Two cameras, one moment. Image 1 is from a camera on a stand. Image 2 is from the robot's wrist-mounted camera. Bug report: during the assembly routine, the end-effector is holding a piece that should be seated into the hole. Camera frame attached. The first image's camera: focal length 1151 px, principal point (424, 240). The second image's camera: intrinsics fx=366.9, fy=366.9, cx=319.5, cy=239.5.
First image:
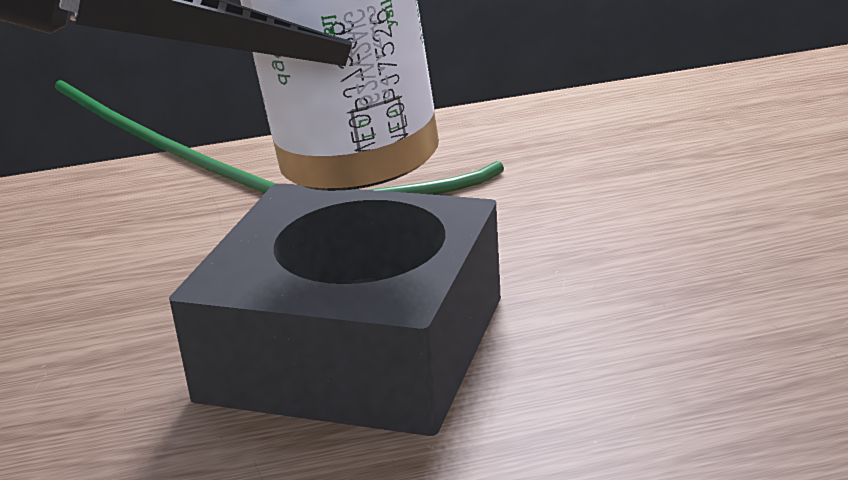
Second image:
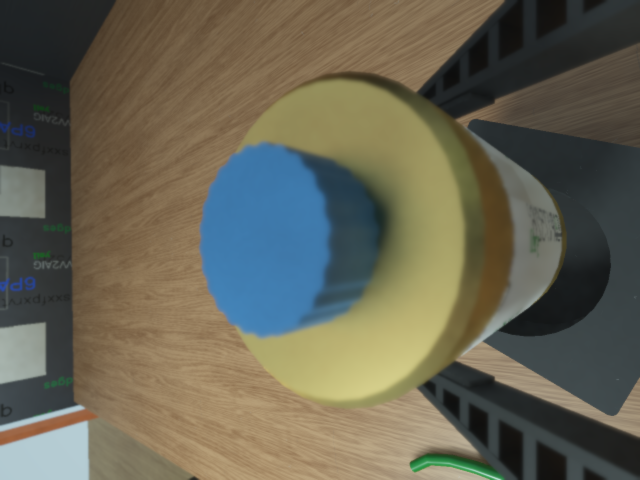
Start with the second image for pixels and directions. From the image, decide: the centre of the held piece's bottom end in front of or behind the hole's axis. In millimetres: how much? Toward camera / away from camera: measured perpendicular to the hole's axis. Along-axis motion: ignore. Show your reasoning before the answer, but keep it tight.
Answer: The second image: leading end at (473, 239), hole at (515, 260)
The first image: leading end at (359, 156), hole at (359, 239)
Let g be the gap along the axis, d the offset away from the second image's camera, and s the offset downward in the second image
s ≈ -8.2 mm
In the second image it looks 13.1 mm out along the axis: 0.27 g + 0.96 d + 0.08 s = 13.1
In the first image it looks 29.6 mm out along the axis: 0.88 g + 0.48 s = 29.6
Solving: g = 38.1 mm, d = 3.6 mm
Answer: Behind, 3.6 mm
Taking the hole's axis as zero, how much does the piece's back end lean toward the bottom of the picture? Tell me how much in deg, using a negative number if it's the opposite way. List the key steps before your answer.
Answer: Leading end at (473, 239)
50 mm back along its center line: (415, 239)
If it were straight, that would be at (403, 236)
The difference has a component of 4.0 px toward the bottom of the picture
At about 3.66 px/mm, that's 4.0 / 3.66 = 1.1 mm
Its back end leans asin(1.1 / 50) = 1° that way, so its leading end points toward the top of the picture
Answer: 1
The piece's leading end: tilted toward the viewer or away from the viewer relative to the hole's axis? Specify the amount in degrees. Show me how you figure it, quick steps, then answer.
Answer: If it were straight, the piece would be seen about 21° from end-on
It's seen about 17° from end-on
Its back end leans 21 - 17 = 4° toward the viewer, so its leading end points away from the viewer
Answer: Away, 4°
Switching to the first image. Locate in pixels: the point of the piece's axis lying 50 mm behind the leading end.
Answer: (334, 24)
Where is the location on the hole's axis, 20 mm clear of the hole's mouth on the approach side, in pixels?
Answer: (354, 192)
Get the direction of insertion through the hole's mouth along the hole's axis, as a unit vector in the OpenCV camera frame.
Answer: [0.07, 0.87, 0.48]
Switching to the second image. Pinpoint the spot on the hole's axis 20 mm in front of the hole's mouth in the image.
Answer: (500, 260)
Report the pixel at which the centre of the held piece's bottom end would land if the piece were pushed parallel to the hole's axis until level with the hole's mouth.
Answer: (506, 241)
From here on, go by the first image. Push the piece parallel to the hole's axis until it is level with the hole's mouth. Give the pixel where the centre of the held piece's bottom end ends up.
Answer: (369, 248)
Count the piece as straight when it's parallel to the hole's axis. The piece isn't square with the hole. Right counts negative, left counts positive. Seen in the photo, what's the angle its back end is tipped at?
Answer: 4°
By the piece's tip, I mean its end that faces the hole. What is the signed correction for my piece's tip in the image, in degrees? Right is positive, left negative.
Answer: -4°
